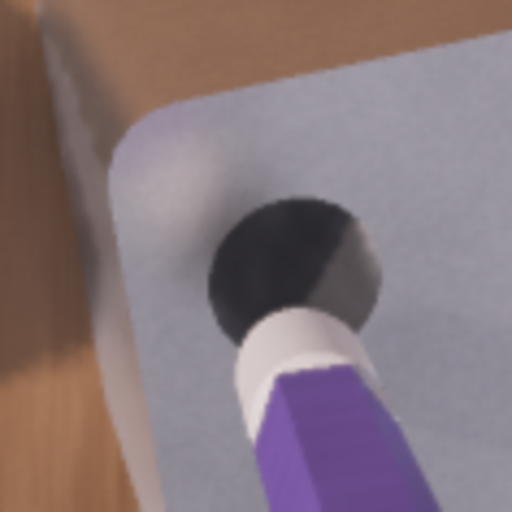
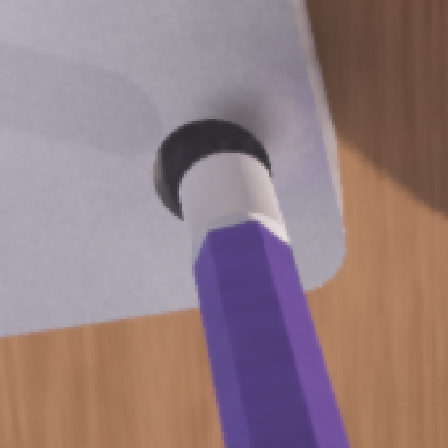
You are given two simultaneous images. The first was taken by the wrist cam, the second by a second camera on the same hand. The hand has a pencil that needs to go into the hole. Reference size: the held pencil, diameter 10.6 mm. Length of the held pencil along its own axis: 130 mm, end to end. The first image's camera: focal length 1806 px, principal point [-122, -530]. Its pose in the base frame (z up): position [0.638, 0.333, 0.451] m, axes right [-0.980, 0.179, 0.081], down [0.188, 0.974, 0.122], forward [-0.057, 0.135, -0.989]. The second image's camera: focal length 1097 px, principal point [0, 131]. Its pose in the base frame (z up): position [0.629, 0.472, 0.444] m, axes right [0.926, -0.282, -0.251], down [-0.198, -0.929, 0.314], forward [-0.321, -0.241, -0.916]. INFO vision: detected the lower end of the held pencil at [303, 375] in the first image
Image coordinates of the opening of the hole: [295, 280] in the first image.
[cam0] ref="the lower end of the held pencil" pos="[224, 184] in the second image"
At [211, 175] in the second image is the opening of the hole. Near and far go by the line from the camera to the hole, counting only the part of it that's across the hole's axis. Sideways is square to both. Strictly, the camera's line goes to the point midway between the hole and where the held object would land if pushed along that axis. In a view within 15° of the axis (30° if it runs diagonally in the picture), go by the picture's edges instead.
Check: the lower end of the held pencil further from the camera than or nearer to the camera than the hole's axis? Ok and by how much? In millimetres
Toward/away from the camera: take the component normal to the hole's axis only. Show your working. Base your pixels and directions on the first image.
The first image: leading end at [303, 375], hole at [295, 280]
The second image: leading end at [224, 184], hole at [211, 175]
Let g be the gap along the axis, d the offset away from the first image's camera, and s the offset to the right in the first image
s ≈ -3.0 mm
In the first image it looks 6.1 mm out along the axis: 0.58 g + 0.82 d + 0.01 s = 6.1
In the second image it looks 0.8 mm out along the axis: 0.36 g - 0.7 d + 0.62 s = 0.8
Solving: g = 9.2 mm, d = 0.9 mm
Final answer: Further, 0.9 mm
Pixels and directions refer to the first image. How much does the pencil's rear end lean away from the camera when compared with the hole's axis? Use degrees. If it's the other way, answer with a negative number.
-20
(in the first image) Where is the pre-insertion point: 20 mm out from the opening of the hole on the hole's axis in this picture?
[379, 435]
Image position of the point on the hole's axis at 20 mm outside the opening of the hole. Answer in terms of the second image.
[198, 238]
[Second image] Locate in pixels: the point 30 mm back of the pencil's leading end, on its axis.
[268, 373]
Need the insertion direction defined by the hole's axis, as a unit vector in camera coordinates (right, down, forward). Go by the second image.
[0.25, -0.31, 0.92]
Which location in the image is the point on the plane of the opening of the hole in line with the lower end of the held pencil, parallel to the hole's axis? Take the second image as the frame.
[228, 157]
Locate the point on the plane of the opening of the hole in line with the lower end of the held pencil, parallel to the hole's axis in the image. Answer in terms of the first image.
[268, 307]
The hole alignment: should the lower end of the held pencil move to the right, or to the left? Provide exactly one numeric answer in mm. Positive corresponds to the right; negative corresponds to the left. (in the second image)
-1.7
